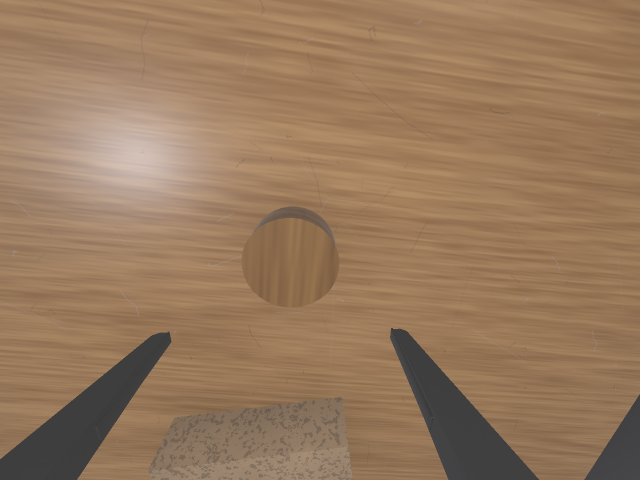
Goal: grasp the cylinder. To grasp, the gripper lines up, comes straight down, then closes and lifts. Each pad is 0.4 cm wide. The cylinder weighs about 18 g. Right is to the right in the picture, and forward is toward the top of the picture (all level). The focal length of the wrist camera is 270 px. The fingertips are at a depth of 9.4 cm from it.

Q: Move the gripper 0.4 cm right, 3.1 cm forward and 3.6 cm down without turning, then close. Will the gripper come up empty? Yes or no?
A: Yes

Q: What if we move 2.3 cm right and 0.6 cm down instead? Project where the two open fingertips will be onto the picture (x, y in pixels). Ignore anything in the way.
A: [243, 324] and [447, 321]

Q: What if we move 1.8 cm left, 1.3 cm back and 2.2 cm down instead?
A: [158, 329] and [332, 326]

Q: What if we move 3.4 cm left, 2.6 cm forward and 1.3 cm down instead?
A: [77, 253] and [292, 252]

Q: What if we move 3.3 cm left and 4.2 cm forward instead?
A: [27, 218] and [292, 218]

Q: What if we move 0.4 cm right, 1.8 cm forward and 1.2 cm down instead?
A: [188, 274] and [394, 272]

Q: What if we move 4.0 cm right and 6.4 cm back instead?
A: [294, 459] and [470, 453]
